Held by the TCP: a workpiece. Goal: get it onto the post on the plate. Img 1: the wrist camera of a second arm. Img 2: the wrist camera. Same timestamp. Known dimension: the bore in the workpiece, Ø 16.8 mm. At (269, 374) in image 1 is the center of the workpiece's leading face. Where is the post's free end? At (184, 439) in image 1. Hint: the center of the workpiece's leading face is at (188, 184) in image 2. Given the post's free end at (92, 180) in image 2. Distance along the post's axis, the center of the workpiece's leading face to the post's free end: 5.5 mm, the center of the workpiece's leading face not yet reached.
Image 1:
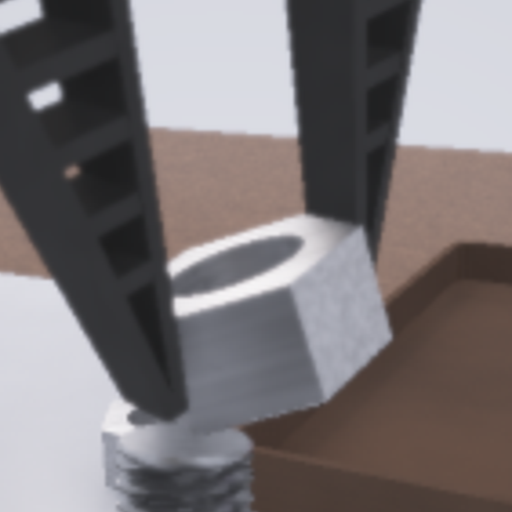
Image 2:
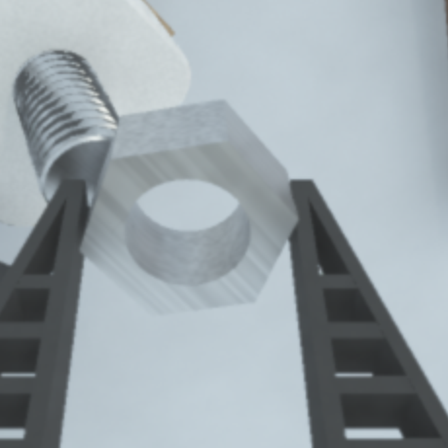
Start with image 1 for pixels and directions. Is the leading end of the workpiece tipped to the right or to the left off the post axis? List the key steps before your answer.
Leading end at (269, 374)
10 mm back along its center line: (243, 295)
If it were straight, that would be at (272, 288)
The difference has a component of 29.5 px to the left
At about 8.77 px/mm, that's 29.5 / 8.77 = 3.4 mm
Its back end leans asin(3.4 / 10) = 20° that way, so its leading end points to the right
=> Right
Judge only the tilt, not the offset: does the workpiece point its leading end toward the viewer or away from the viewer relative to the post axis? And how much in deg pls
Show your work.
If it were straight, the workpiece would be seen about 77° from end-on
It's seen about 70° from end-on
Its back end leans 77 - 70 = 7° toward the viewer, so its leading end points away from the viewer
=> 7° away
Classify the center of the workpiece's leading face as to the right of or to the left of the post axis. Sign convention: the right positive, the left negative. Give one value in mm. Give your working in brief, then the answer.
Leading end at (269, 374), post at (184, 439)
Gap along the axis ≈ 5.5 mm
Pushed straight on, it lands at (268, 419)
Its miss has a component of 83.0 px to the right
Scale that way ≈ 8.62 px/mm
Offset = 83.0 / 8.62 = 9.6 mm
=> +9.6
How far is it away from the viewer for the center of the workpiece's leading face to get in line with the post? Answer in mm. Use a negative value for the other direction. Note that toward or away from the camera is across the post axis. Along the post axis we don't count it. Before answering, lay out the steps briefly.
Image 1: leading end at (269, 374), post at (184, 439)
Image 2: leading end at (188, 184), post at (92, 180)
Let g be the gap along the axis, d the offset away from image 1's camera, and s the offset to the right in image 1
s ≈ 9.6 mm
In image 1 it looks 7.7 mm out along the axis: 0.96 g + 0.28 d - 0.01 s = 7.7
In image 2 it looks 12.9 mm across the axis (right is positive): 0.83 d + 0.56 s = 12.9
Solving: g = 5.5 mm, d = 9.1 mm
=> -9.1
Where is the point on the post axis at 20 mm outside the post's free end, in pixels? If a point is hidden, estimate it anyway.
(185, 255)
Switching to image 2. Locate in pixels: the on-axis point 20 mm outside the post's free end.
(128, 269)
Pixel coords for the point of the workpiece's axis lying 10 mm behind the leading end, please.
(187, 220)
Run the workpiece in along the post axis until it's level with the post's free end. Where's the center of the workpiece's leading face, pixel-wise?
(176, 164)
